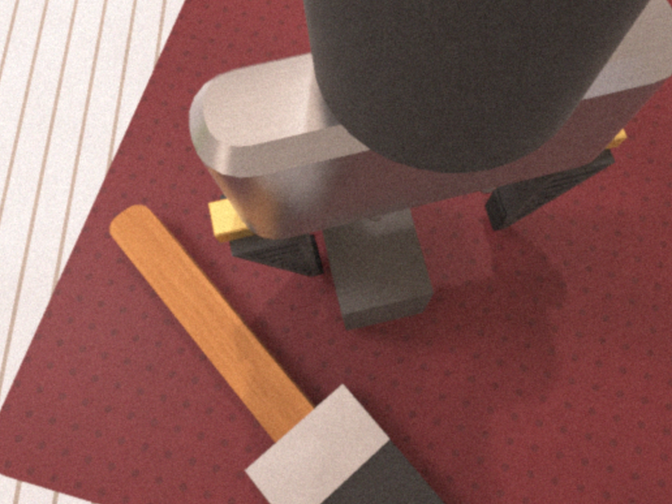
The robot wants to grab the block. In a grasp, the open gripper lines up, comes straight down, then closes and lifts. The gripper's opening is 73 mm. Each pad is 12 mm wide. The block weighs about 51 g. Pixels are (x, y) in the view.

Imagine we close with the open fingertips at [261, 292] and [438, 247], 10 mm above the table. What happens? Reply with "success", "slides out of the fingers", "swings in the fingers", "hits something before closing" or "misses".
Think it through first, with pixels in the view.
Way in: clear.
The fingers overlap it by 22 mm from their tips.
Width at the pads: 32 mm
Once gripped, the pads press on it head-on.
Weight: about 51 g
Center of mass: [369, 248], 5 mm horizontally from the middle of where it's gripped
The pads can hold that.
Answer: success
